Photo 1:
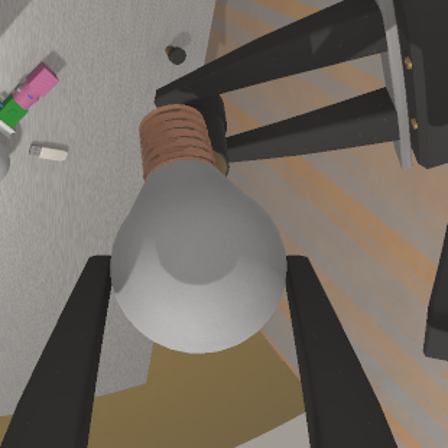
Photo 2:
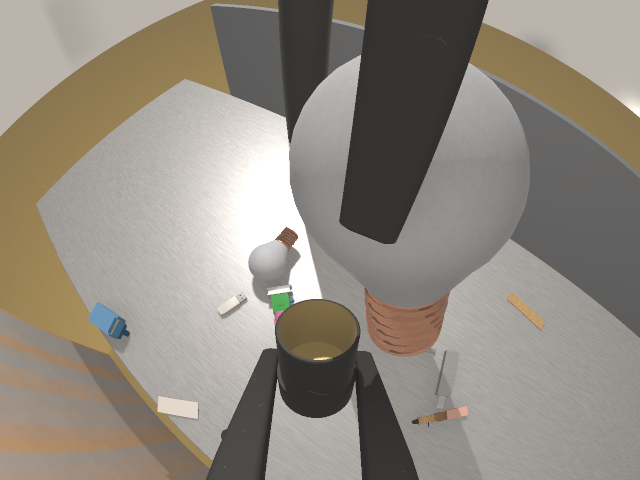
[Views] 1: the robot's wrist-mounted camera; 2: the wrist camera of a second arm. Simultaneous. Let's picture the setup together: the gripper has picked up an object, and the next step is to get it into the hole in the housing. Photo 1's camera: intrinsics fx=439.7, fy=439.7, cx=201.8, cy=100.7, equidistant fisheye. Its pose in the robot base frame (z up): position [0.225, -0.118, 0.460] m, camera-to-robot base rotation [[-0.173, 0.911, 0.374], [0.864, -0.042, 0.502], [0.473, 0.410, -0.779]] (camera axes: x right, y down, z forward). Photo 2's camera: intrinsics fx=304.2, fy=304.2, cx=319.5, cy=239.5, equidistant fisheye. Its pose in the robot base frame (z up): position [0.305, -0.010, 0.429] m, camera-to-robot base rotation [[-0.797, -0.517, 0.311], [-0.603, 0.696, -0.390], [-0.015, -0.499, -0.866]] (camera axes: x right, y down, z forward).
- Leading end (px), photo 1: [171, 126]
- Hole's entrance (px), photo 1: [194, 170]
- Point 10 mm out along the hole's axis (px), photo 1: [195, 187]
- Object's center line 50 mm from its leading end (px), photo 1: [194, 245]
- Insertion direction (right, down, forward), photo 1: [-0.05, -0.60, 0.80]
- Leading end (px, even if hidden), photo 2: [404, 326]
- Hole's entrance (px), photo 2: [317, 327]
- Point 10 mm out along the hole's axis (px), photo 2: [318, 307]
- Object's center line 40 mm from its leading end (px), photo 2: [409, 231]
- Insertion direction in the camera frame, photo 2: [-0.02, 0.84, 0.55]
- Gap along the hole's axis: 4.1 mm
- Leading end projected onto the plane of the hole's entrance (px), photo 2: [401, 333]
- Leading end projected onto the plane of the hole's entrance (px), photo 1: [171, 119]

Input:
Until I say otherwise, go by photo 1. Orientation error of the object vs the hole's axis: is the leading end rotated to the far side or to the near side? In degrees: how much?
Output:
Near side, 8°

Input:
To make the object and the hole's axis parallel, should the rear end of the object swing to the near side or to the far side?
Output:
Near side

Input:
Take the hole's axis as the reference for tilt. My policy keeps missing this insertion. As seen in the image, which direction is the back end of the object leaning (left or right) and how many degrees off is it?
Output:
Right, 8 degrees

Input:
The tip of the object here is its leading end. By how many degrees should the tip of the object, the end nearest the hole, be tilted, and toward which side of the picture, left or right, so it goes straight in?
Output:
8° to the right

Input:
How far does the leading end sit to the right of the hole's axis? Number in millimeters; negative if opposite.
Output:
-8.7

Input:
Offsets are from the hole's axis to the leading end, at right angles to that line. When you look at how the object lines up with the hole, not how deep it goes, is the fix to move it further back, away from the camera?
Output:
Yes

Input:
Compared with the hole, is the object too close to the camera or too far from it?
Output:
Too close

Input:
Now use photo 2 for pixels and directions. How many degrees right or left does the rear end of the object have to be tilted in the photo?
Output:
9° right.

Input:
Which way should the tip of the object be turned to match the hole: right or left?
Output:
Left

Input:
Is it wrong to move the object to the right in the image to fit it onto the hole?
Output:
Yes
